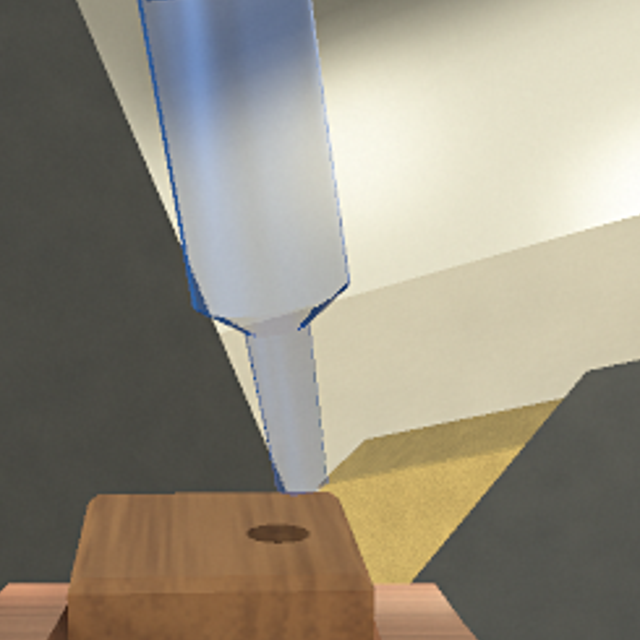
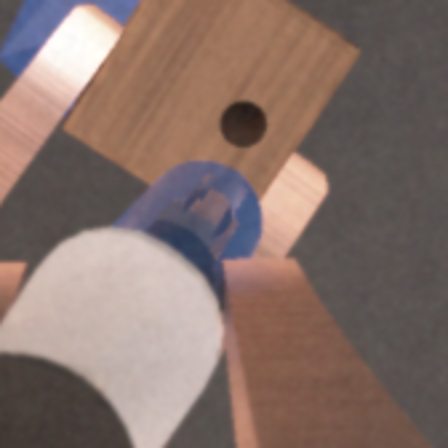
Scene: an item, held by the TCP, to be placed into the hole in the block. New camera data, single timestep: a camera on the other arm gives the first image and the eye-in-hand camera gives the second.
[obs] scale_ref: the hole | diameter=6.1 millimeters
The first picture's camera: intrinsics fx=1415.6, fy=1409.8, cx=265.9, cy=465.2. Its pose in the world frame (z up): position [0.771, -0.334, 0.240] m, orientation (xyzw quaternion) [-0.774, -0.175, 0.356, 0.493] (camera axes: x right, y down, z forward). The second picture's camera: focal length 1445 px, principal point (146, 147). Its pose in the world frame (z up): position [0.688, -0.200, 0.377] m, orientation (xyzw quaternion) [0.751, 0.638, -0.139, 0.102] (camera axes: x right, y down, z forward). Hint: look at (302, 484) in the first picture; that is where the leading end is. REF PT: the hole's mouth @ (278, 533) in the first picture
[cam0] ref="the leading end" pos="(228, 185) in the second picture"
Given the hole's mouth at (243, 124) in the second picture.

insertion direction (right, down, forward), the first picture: [0.00, 0.97, 0.25]
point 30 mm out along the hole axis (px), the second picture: (258, 172)
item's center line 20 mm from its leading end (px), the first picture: (268, 271)
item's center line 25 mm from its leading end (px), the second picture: (191, 235)
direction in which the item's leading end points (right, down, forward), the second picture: [0.21, -0.19, 0.96]
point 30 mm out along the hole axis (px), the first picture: (280, 219)

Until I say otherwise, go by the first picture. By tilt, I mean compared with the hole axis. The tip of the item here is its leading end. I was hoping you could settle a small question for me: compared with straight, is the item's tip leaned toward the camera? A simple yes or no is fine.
No
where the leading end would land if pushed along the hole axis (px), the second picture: (225, 174)
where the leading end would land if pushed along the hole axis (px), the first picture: (301, 554)

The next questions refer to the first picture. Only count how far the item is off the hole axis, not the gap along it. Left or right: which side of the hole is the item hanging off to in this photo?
right

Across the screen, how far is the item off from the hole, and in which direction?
2.2 mm to the right

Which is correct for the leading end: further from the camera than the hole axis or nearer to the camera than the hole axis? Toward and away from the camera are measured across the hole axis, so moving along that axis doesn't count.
nearer

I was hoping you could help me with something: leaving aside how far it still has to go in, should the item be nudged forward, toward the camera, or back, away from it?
back

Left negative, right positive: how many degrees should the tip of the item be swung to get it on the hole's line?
-9.0°

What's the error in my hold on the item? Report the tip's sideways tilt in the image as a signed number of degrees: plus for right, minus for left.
9.0°
